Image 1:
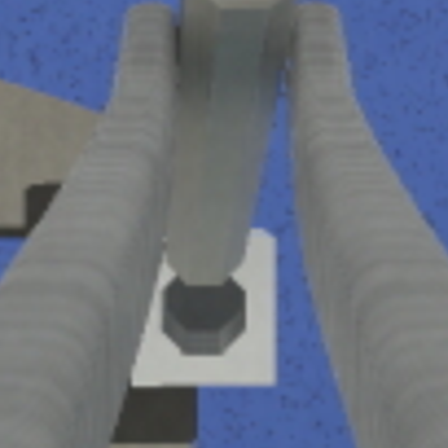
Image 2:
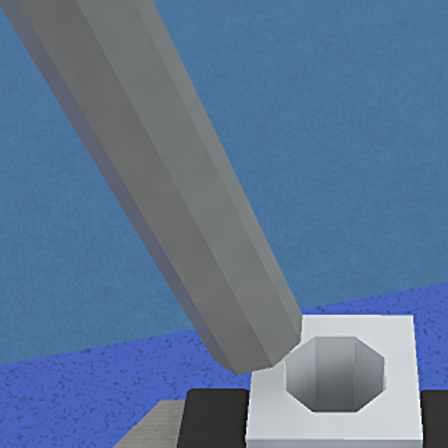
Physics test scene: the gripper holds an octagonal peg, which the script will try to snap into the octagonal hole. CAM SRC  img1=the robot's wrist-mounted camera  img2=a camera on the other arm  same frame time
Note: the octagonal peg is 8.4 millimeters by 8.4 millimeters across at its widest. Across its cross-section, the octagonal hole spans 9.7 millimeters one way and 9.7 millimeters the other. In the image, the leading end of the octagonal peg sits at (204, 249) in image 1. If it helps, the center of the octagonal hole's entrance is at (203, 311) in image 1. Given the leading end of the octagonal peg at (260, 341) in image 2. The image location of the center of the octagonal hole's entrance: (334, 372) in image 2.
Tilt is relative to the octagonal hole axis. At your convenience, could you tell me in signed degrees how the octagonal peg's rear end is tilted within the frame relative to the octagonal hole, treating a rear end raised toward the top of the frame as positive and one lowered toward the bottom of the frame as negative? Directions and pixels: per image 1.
+18°
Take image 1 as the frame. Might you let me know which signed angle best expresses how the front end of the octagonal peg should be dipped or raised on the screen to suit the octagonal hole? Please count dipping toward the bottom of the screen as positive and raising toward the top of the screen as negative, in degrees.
-18°
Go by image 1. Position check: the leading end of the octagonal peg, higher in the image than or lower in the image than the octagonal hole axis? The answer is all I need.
higher
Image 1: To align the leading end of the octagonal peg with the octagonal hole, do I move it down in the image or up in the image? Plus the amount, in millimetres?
down, 6.9 mm
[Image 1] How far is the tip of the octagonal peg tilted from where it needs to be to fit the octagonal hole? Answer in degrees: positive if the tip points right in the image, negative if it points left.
-2°
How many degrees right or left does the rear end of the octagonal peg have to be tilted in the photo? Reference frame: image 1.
2° left.
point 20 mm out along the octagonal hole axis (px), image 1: (203, 325)
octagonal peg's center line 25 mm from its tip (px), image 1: (214, 174)
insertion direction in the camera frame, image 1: [-0.02, 0.18, 0.98]
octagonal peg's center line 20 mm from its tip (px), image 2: (164, 163)
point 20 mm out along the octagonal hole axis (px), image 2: (336, 205)
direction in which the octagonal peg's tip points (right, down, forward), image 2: [0.30, 0.69, 0.66]
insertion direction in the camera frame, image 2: [-0.01, 0.70, 0.72]
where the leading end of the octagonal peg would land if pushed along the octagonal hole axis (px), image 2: (262, 371)
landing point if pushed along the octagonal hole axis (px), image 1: (204, 247)
